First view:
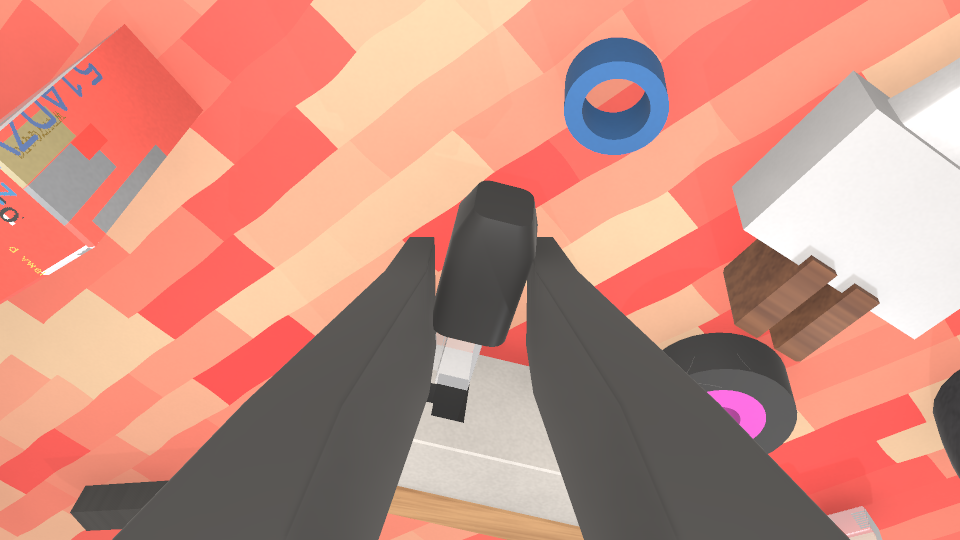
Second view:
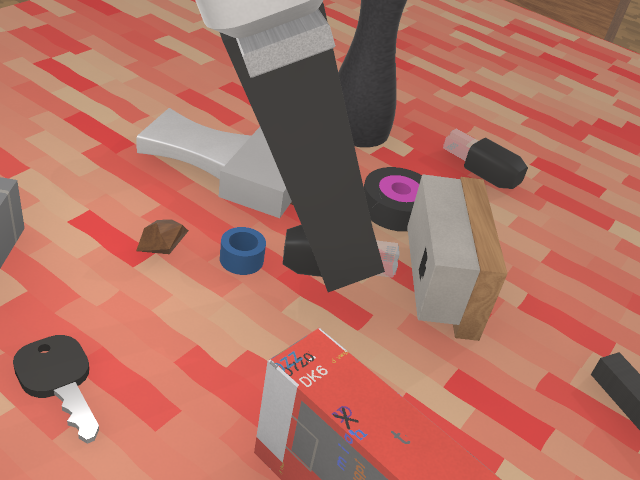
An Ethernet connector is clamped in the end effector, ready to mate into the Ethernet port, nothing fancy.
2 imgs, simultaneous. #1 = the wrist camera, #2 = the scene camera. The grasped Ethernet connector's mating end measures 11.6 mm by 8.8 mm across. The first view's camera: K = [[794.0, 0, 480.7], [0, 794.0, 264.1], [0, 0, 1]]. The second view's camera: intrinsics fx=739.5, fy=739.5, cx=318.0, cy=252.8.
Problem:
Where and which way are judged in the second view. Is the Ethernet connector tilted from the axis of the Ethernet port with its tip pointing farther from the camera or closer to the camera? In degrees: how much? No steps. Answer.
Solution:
0°
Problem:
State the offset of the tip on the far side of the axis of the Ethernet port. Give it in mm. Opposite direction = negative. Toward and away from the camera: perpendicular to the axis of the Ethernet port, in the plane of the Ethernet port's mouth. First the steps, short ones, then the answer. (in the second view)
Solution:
The second view: tip at (395, 260), Ethernet port at (422, 263)
The first view: tip at (454, 366), Ethernet port at (451, 397)
Let g be the gap along the axis, d the offset away from the second view's camera, and s the offset downward in the second view
s ≈ 0.0 mm
In the second view it looks 10.1 mm out along the axis: 0.98 g + 0.22 d = 10.1
In the first view it looks -1.2 mm across the axis (right is positive): 0.69 d - 0.72 s = -1.2
Solving: g = 10.7 mm, d = -1.7 mm
So: -1.7
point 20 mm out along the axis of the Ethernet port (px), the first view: (471, 332)
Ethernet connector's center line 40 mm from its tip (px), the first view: (502, 211)
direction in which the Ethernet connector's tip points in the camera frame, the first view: [-0.23, 0.75, 0.63]
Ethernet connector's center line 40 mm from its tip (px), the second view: (289, 247)
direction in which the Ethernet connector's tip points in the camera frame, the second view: [0.99, 0.12, 0.08]
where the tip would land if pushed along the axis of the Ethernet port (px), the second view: (424, 263)
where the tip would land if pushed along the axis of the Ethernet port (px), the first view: (444, 400)
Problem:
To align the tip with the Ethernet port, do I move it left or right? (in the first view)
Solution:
right
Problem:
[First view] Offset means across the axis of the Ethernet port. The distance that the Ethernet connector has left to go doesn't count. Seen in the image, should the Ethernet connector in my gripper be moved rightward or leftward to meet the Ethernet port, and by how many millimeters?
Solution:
Rightward, 1.3 mm
